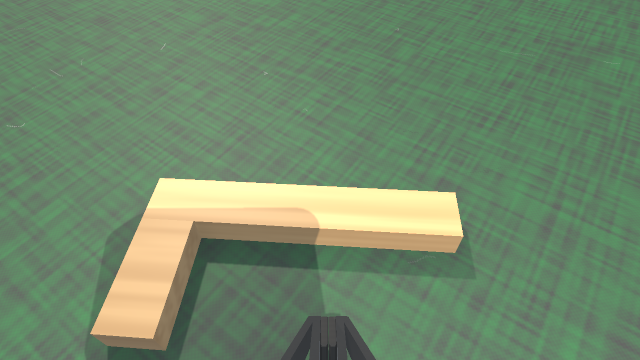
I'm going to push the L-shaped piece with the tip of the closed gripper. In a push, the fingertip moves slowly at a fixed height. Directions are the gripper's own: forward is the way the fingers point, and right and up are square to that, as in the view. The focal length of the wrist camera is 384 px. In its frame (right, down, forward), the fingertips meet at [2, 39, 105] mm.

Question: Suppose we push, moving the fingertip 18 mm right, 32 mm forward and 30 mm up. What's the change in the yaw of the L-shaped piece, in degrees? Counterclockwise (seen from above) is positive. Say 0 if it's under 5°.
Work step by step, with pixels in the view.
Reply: The push goes from [328, 324] to [379, 196].
In the view, it goes mostly up.
The center of mass is at [266, 229].
The push's line passes right of the center of mass.
Pushing up, right of the center of mass, turns it counterclockwise.
Answer: 17

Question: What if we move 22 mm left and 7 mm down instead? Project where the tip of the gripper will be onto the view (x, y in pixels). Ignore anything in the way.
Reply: [248, 348]
